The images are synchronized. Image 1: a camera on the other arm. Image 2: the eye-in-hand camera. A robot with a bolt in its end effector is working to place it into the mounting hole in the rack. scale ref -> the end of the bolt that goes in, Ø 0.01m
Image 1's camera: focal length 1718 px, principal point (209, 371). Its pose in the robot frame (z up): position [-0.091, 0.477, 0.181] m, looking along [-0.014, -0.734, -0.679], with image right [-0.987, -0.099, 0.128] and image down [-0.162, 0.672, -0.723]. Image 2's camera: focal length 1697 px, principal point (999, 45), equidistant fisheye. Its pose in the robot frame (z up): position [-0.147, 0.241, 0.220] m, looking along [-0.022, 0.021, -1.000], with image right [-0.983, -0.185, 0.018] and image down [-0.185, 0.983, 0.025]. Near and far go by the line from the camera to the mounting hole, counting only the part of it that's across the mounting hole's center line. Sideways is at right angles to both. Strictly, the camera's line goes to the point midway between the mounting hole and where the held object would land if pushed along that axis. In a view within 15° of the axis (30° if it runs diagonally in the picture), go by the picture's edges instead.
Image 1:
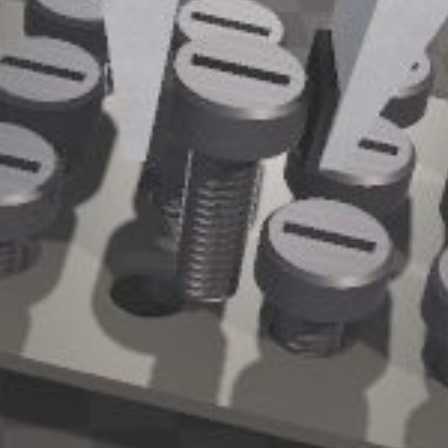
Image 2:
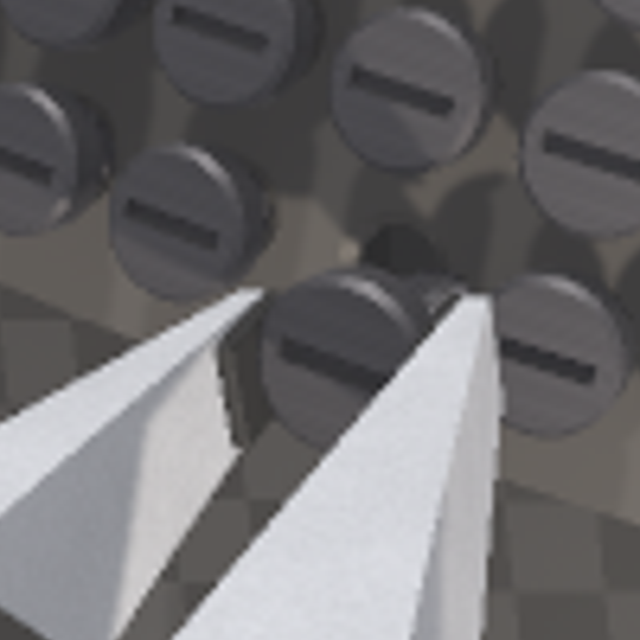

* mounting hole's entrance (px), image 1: (148, 284)
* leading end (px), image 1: (205, 282)
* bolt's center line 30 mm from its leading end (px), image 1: (234, 108)
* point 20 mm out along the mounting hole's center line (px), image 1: (163, 174)
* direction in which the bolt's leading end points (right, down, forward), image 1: [-0.13, 0.72, 0.68]
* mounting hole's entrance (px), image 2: (394, 270)
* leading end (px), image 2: (441, 307)
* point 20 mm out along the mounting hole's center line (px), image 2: (336, 297)
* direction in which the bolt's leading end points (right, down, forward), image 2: [-0.02, -0.02, 1.00]
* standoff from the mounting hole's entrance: 4.0 mm
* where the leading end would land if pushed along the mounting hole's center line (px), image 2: (451, 301)
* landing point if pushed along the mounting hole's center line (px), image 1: (201, 303)

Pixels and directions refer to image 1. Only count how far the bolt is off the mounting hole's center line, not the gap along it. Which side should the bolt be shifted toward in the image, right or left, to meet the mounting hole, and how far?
Left, 8.0 mm

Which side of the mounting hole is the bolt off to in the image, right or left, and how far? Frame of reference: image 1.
Right, 8.0 mm

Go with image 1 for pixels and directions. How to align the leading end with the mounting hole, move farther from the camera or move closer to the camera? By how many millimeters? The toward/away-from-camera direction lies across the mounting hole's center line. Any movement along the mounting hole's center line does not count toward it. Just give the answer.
farther, 2.4 mm

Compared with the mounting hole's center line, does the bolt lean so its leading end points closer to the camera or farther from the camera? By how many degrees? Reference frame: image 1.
0 degrees

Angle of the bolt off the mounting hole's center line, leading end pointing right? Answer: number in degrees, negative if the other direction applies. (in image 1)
0
